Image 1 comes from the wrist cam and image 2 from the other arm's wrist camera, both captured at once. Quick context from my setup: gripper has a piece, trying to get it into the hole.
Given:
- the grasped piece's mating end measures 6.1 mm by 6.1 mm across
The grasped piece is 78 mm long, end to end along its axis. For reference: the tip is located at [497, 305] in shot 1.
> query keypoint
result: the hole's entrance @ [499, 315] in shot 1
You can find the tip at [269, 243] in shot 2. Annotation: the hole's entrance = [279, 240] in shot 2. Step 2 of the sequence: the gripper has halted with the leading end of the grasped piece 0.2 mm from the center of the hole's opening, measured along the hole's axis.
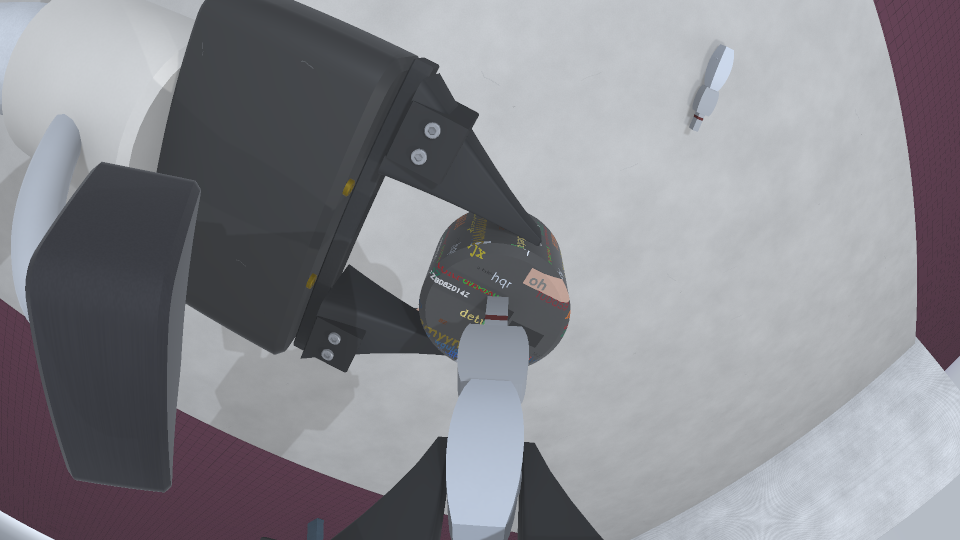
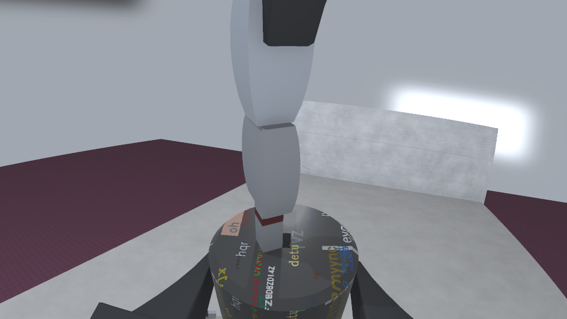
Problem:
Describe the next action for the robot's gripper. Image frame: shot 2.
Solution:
Twist the piece 26° clockwise, as seen from its rear end. Move the piece 0.3 cm right and 0.2 cm to the far side. Then guide it straight in.

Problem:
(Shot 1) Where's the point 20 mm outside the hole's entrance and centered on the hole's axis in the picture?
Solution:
[496, 355]

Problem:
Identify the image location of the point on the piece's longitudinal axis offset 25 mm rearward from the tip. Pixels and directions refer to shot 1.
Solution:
[493, 356]

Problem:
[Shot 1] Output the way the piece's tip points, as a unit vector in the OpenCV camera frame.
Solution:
[0.07, -0.46, 0.89]

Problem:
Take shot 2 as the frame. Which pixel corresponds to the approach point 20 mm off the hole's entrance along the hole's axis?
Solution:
[281, 185]

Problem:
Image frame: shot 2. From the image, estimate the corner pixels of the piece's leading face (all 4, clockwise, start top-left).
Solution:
[256, 239], [274, 235], [282, 247], [263, 253]

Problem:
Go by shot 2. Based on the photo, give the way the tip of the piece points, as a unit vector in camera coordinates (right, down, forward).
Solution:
[-0.02, 0.89, 0.45]

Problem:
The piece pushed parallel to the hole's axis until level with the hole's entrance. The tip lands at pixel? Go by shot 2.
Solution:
[269, 244]

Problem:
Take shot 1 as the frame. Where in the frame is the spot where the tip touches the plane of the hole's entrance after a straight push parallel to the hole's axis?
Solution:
[497, 304]

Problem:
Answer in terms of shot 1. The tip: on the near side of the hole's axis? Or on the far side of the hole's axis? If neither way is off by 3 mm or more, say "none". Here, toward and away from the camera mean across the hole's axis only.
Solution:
Near side

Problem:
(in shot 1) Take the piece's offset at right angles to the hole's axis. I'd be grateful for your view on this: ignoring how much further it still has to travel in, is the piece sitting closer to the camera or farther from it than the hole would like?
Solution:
closer
